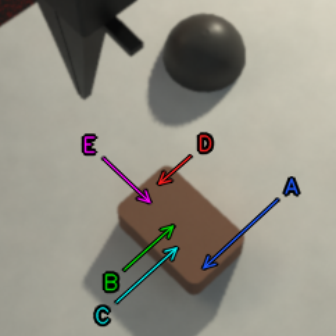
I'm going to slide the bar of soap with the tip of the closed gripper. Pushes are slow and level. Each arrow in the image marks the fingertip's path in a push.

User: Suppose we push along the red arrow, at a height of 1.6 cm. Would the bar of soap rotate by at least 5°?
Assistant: Yes
